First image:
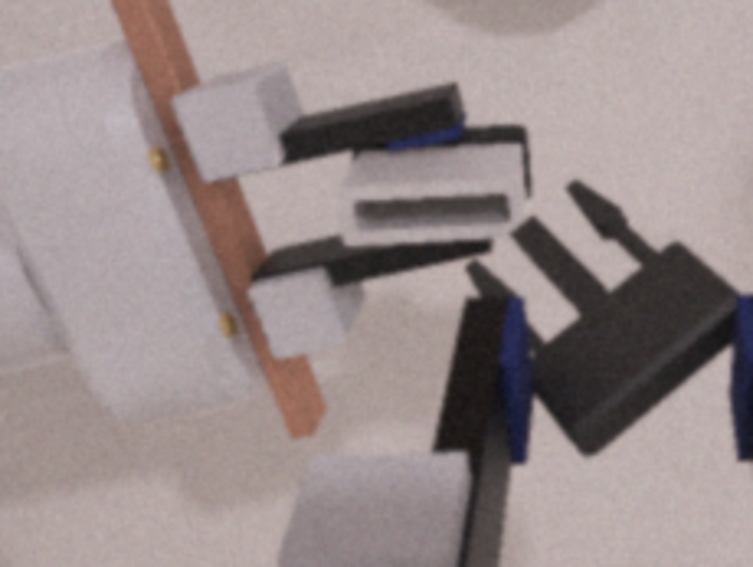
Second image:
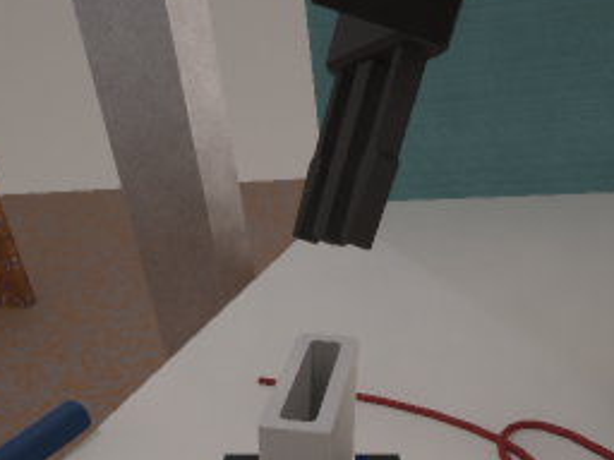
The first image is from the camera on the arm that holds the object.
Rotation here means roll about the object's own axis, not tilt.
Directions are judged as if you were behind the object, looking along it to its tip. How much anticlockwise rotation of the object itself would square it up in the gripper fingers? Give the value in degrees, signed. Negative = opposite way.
-26
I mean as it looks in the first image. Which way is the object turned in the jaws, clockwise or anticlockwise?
anticlockwise
